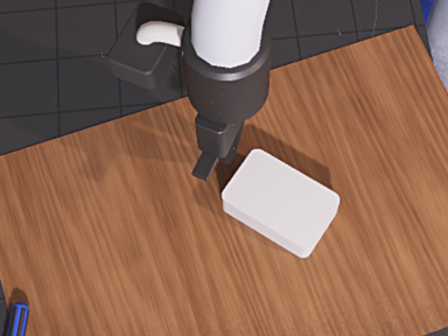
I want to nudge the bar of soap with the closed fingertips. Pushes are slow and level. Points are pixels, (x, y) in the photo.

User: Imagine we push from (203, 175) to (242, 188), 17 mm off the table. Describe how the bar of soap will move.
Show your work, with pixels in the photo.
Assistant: In the photo, it goes mostly right.
The center of mass is at (280, 202).
The push's line passes through the center of mass.
Pushing right, through the center of mass, slides it with almost no turn.
Answer: It slides along with almost no turn.
